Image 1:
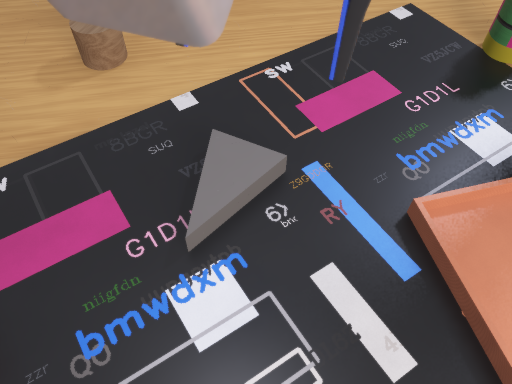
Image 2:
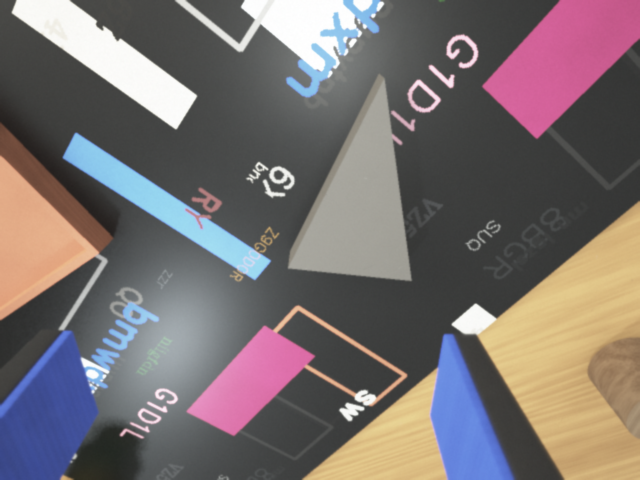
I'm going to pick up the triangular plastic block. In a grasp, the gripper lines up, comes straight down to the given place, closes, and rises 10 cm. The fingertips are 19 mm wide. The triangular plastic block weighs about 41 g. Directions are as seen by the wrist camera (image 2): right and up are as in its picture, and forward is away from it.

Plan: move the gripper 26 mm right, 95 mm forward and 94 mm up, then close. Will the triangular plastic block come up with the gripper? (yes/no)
yes

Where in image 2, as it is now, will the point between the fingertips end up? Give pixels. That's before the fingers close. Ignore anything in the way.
(358, 63)

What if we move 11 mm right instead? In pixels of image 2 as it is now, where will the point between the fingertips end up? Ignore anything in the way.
(321, 374)

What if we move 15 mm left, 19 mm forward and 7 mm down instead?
(206, 378)
